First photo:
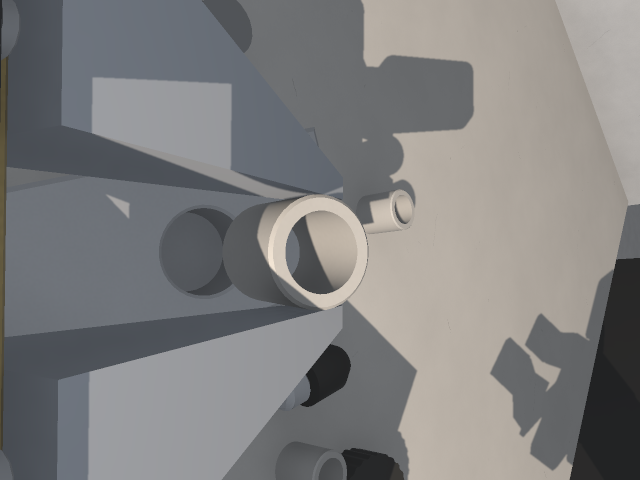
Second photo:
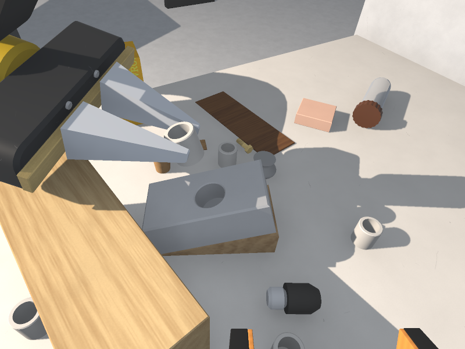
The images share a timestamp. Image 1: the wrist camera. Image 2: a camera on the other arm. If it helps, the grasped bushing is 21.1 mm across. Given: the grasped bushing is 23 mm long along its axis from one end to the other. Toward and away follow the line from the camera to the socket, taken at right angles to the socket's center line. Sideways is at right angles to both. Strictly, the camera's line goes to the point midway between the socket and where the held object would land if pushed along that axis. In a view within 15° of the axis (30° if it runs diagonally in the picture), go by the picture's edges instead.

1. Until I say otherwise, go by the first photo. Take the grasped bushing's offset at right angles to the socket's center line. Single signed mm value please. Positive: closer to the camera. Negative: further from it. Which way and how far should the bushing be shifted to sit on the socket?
-1.2
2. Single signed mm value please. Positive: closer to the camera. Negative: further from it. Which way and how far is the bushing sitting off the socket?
1.2
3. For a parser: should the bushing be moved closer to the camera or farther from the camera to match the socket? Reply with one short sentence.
It should be moved farther from the camera.
